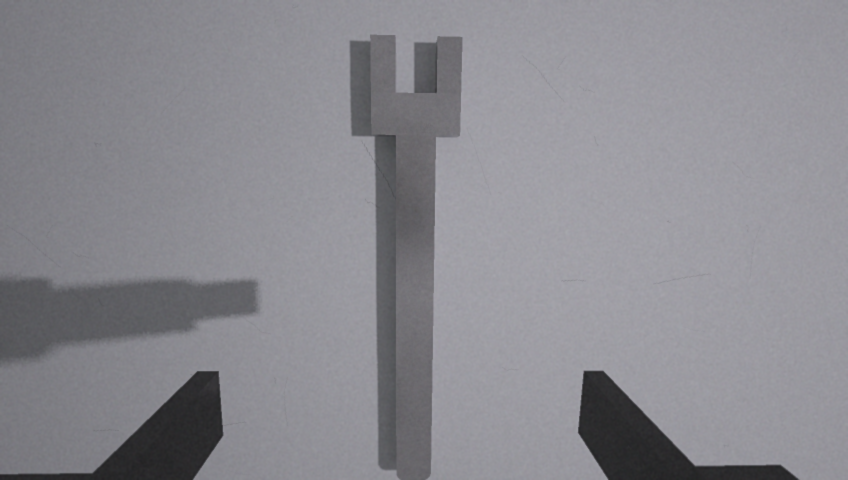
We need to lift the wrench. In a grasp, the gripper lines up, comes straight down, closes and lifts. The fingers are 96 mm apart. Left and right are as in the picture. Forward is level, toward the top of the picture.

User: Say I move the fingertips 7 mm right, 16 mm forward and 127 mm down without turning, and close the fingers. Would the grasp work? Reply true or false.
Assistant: true

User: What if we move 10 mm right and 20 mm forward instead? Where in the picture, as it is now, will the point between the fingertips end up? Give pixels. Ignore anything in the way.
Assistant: [439, 330]

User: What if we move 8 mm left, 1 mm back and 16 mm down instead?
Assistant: [377, 374]

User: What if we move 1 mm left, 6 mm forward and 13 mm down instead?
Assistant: [401, 359]
